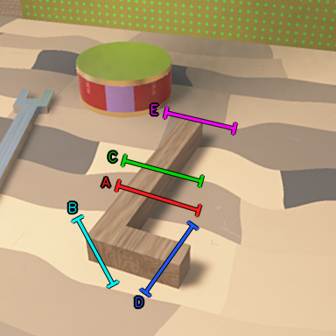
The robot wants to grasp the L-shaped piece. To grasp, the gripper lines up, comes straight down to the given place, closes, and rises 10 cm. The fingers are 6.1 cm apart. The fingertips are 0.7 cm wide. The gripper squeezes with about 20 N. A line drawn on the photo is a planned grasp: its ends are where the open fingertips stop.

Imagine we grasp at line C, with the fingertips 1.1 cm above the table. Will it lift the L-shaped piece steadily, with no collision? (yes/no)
yes
